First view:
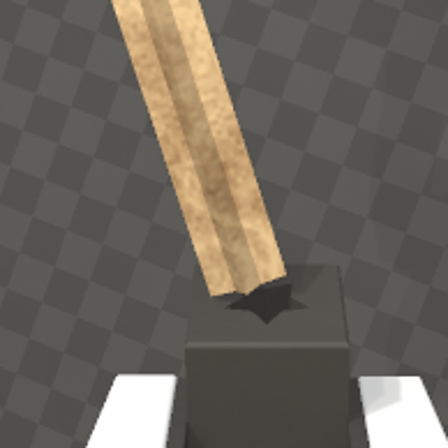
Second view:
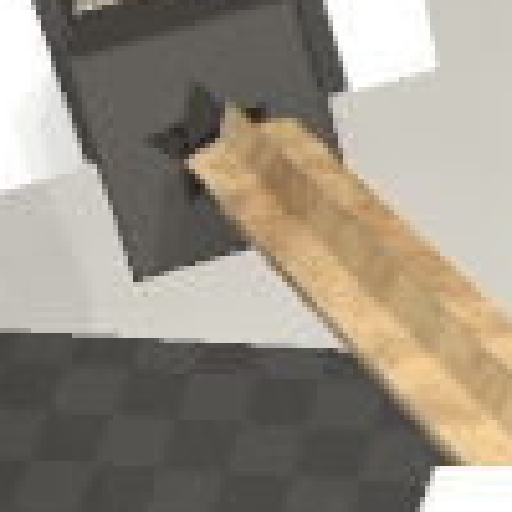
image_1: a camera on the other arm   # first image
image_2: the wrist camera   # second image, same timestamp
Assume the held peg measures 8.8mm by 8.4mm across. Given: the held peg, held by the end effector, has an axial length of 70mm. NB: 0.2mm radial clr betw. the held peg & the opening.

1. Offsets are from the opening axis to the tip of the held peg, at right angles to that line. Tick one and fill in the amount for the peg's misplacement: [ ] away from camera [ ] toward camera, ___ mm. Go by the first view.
Away from camera, 1.2 mm

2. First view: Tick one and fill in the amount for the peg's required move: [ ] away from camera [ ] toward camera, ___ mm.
Toward camera, 1.2 mm

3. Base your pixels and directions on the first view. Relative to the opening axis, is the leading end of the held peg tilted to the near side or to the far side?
near side

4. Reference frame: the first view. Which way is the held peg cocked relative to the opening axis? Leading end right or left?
right

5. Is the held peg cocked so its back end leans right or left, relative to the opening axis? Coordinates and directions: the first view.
left
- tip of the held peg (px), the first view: [249, 282]
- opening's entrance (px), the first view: [266, 300]
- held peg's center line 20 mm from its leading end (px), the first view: [193, 112]
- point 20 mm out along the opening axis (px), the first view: [266, 134]
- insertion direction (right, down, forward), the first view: [0.03, 0.90, 0.43]
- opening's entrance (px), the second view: [212, 142]
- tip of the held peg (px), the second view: [243, 156]
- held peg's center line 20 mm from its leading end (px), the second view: [352, 266]
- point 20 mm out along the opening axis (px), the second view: [216, 222]
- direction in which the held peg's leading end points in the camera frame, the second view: [-0.47, -0.34, 0.81]
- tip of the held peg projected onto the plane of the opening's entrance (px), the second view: [242, 149]
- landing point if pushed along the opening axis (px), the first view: [249, 295]

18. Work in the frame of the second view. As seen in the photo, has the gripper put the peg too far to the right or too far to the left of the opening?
It has put it too far to the right.
